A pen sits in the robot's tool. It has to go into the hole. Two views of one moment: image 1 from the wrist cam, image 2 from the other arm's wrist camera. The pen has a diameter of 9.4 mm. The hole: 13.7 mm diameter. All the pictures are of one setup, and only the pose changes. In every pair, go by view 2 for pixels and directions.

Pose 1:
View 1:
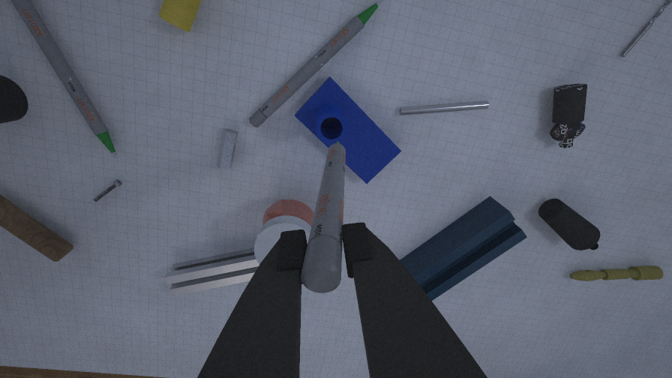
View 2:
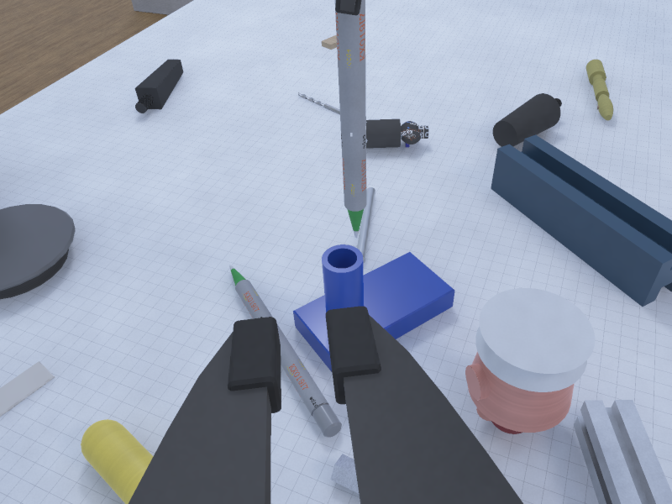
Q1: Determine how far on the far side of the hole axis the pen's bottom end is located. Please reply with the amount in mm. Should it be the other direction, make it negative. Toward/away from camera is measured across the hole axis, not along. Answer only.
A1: +1.9

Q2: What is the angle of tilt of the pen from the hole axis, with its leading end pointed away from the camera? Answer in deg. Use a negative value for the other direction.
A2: +6
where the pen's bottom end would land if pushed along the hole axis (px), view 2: (356, 254)

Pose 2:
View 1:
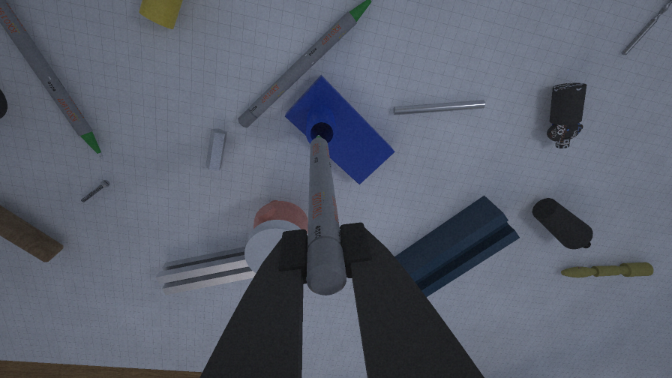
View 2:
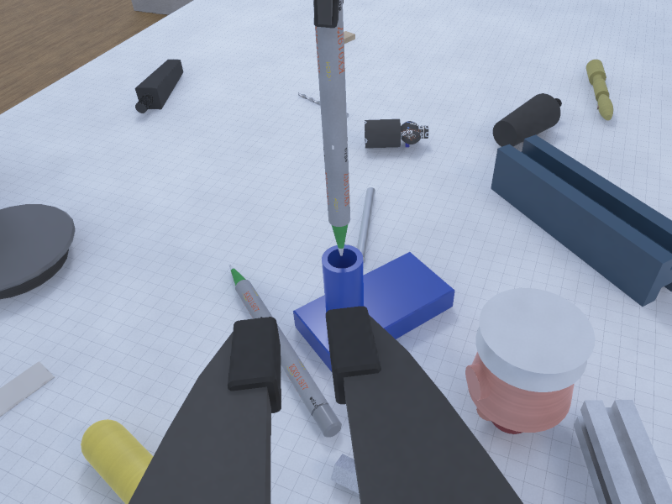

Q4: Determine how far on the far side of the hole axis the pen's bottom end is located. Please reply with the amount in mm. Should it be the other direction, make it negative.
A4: -2.0

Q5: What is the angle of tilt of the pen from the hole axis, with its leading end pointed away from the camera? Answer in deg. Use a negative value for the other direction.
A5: 0
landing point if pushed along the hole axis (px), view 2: (341, 261)

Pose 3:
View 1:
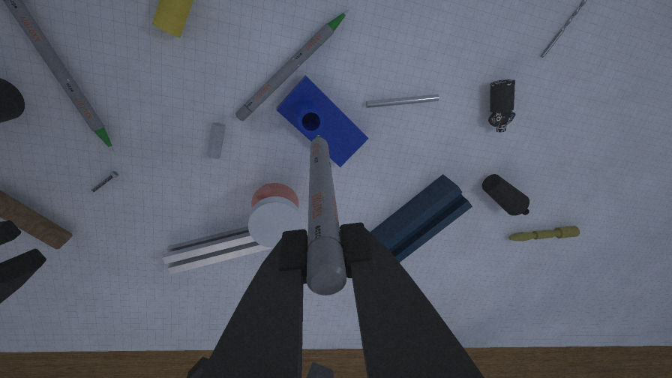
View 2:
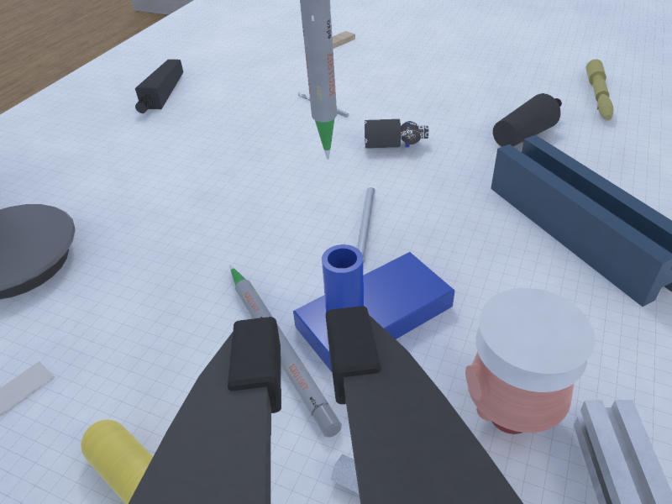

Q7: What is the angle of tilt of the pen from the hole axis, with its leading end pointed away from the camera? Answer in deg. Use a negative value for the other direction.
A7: +6
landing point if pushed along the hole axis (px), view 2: (334, 258)

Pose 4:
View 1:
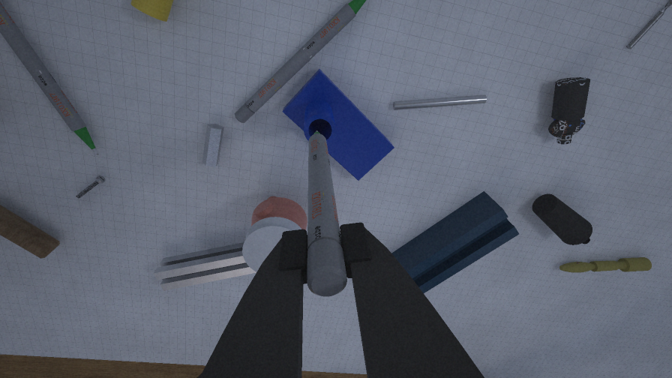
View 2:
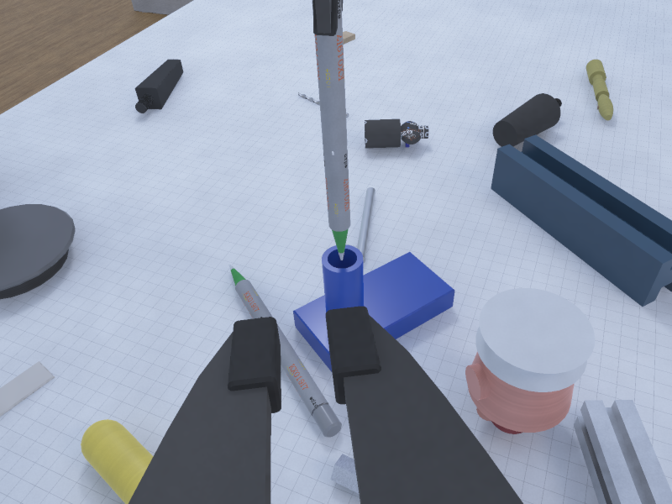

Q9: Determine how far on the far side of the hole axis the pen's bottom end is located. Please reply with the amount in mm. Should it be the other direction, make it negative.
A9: -1.9

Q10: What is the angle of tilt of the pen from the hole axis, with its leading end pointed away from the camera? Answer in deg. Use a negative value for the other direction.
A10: 0
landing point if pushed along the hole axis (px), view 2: (341, 261)

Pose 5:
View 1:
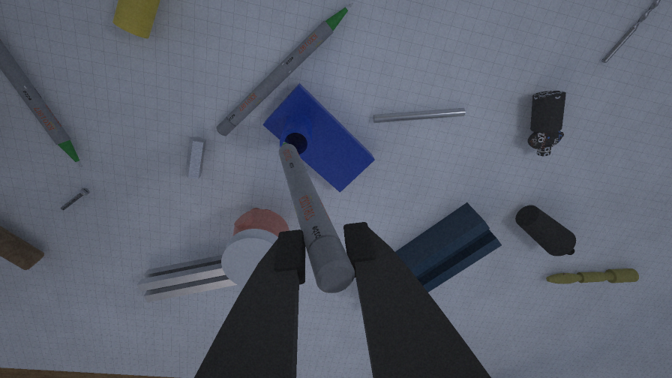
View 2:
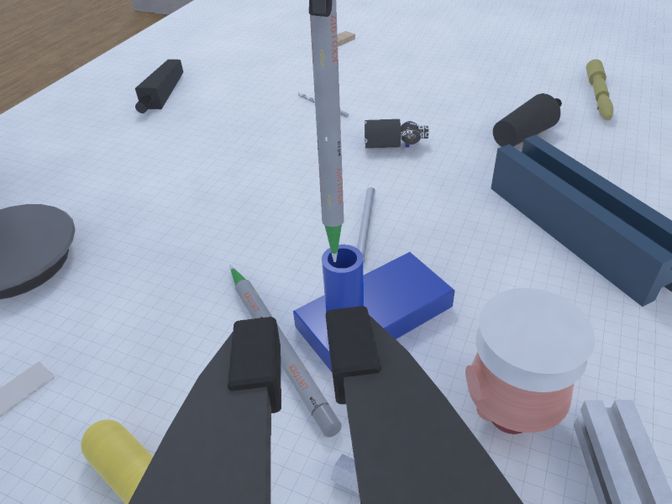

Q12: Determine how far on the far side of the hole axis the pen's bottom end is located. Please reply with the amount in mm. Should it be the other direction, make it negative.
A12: -5.8

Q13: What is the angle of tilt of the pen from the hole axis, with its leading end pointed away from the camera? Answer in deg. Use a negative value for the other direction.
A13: -10
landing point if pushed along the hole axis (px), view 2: (335, 267)

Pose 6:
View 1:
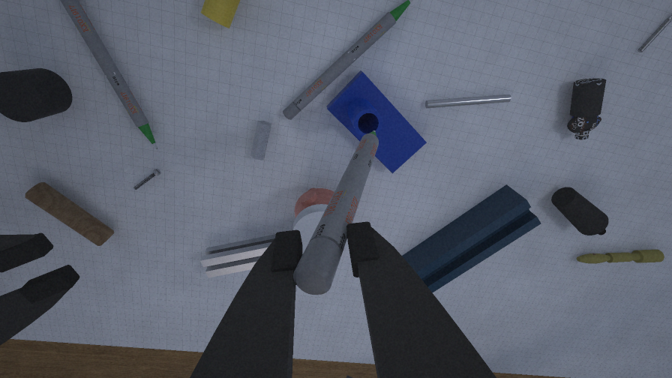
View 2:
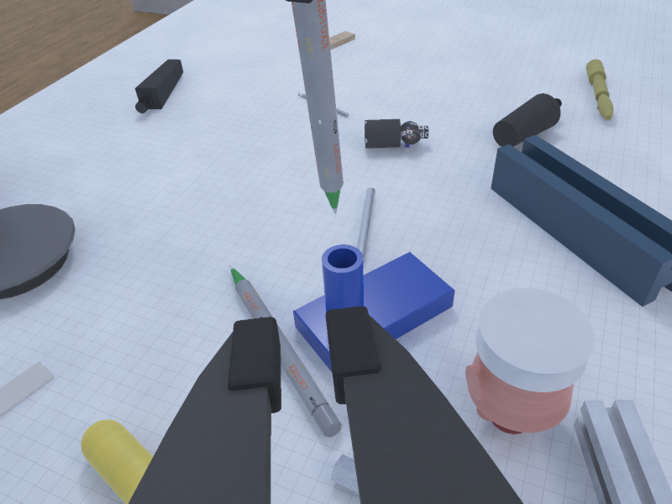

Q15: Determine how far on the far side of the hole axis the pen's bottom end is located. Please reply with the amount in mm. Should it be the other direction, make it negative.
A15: -0.2

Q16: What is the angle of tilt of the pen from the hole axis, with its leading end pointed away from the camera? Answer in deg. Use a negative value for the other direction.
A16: +16
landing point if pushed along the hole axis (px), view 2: (338, 258)
